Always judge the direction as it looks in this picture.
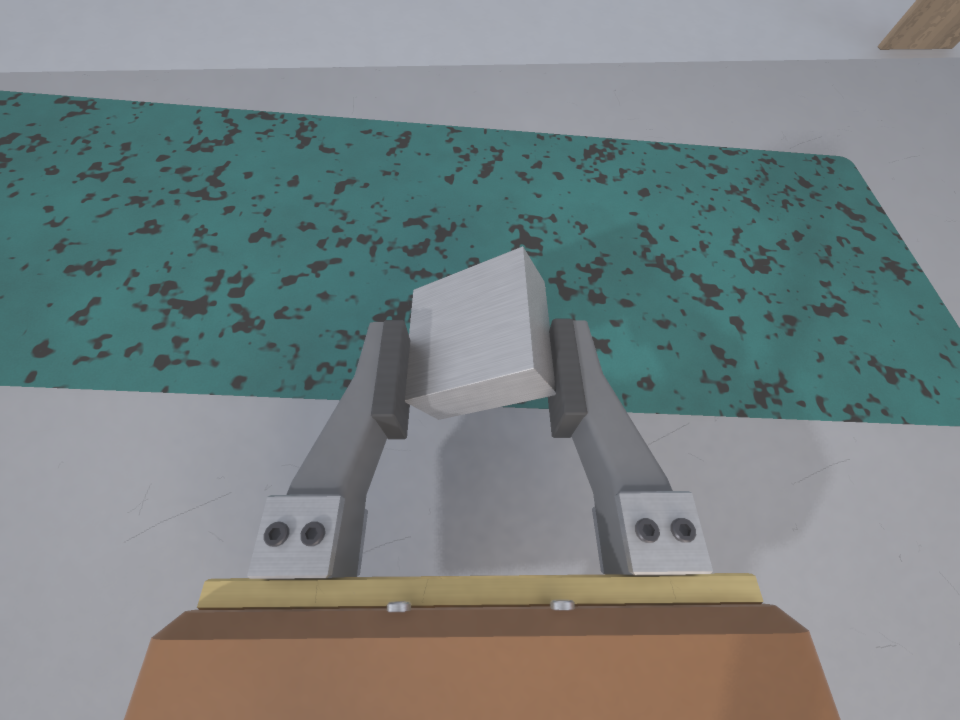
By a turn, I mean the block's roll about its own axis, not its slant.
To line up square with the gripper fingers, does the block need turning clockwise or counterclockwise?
clockwise
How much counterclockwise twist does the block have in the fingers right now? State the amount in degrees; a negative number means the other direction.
29
